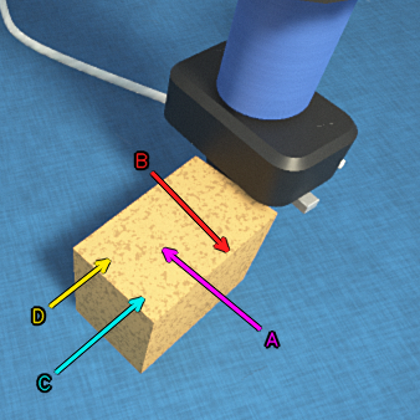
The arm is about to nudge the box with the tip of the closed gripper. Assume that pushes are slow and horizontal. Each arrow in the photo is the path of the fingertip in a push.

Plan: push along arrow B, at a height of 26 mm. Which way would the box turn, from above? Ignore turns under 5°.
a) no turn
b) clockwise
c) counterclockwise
b
